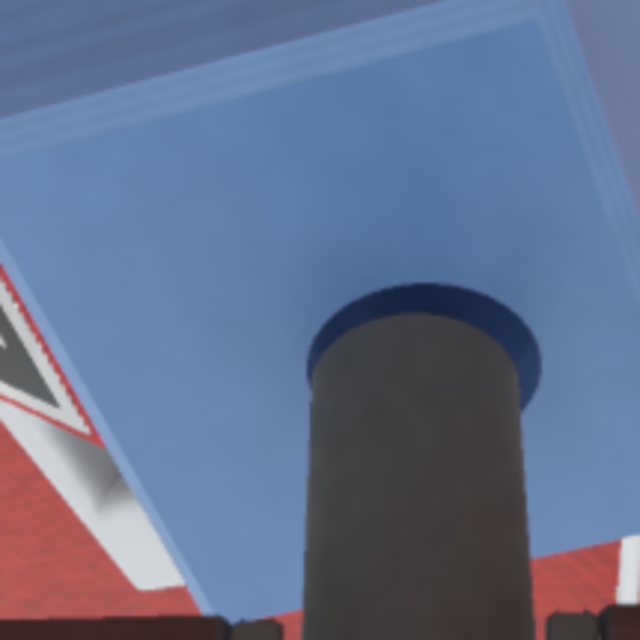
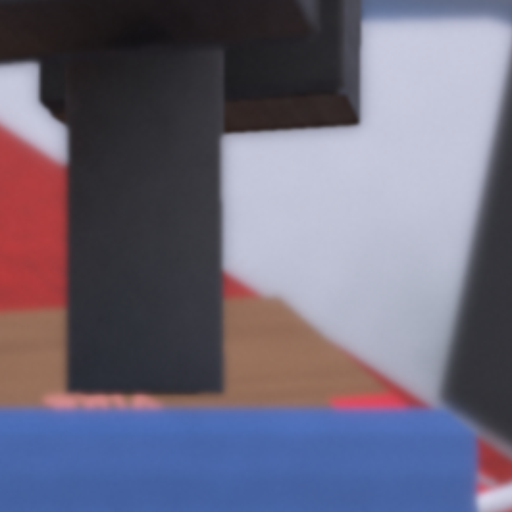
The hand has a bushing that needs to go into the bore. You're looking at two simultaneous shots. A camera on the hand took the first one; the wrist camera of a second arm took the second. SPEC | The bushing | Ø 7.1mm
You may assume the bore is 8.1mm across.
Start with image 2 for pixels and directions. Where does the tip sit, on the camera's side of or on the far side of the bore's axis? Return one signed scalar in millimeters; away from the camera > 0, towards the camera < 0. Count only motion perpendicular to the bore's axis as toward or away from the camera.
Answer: 0

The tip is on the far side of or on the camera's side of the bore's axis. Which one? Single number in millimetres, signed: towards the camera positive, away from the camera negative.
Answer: 0
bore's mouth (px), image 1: (424, 369)
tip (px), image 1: (414, 389)
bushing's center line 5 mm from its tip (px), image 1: (416, 505)
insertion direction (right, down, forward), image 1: [-0.01, -0.55, 0.83]
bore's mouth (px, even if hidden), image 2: (145, 413)
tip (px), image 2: (145, 393)
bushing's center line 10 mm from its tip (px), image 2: (144, 169)
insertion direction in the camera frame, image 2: [0.00, 1.00, -0.06]
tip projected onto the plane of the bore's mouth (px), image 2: (145, 413)
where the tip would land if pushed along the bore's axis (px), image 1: (414, 371)

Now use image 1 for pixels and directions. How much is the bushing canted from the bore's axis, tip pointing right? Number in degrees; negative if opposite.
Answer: 0

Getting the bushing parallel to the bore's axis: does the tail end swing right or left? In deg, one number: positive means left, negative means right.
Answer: 0
